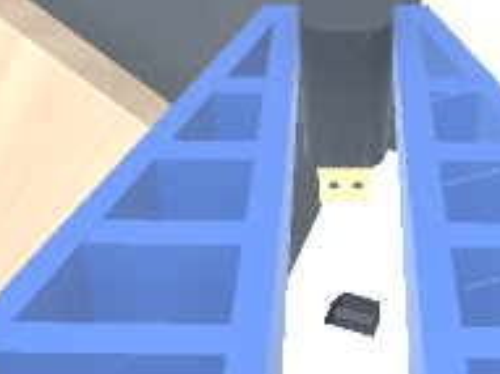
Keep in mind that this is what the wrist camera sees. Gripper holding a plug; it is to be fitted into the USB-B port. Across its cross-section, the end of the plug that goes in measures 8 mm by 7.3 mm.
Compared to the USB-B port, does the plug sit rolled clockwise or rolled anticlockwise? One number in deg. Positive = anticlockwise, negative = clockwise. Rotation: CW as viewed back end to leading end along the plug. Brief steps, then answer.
Across its leading end, its midline runs from (320, 182) to (371, 183)
Matched to the USB-B port, that would run from (321, 176) to (370, 189)
So it's rolled about 17° anticlockwise
=> 17
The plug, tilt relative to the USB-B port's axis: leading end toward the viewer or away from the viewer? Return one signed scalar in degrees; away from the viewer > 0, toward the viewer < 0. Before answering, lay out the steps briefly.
If it were straight, the plug would be seen about 48° from end-on
It's seen about 30° from end-on
Its back end leans 48 - 30 = 18° toward the viewer, so its leading end points away from the viewer
=> 18
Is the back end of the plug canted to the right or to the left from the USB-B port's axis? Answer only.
left
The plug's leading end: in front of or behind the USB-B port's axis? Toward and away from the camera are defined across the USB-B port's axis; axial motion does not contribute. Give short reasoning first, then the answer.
Leading end at (345, 183), USB-B port at (354, 312)
Gap along the axis ≈ 24.6 mm
Pushed straight in, it lands at (334, 293)
Its miss has a component of 16.8 px away from the viewer
Scale that way ≈ 4.57 px/mm
Offset = 16.8 / 4.57 = 3.7 mm
=> behind
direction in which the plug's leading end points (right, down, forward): [0.03, 0.61, 0.79]
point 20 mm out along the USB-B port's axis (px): (365, 223)
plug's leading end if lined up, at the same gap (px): (367, 201)
